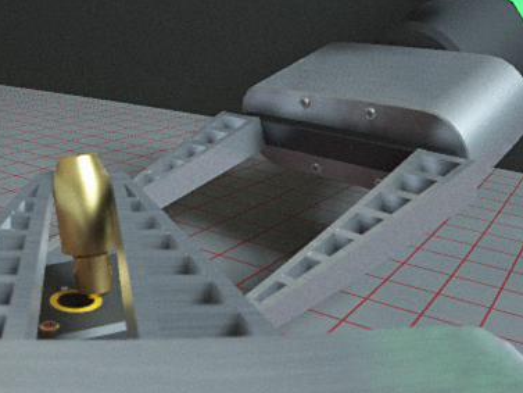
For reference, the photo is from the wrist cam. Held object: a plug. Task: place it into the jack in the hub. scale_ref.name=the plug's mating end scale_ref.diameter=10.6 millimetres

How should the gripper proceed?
Tilt the plug's rear end 7.8 degrees to the right and 8.6 degrees nearer to the camera, pivoting on its bottom. Shift the plug 6.0 mm to the left. Then slide it straight in.
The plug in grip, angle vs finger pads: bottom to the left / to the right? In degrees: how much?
7.8 degrees right
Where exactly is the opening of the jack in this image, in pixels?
(75, 300)
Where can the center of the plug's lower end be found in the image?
(96, 294)
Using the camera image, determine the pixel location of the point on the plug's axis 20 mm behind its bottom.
(86, 228)
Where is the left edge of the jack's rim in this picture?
(56, 300)
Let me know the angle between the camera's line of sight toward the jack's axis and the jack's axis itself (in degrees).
64.2
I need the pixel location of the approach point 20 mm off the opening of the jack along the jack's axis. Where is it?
(75, 237)
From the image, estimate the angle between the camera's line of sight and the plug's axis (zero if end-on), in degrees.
73.4
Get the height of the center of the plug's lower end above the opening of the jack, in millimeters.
2.1
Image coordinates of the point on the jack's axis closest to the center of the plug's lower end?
(75, 293)
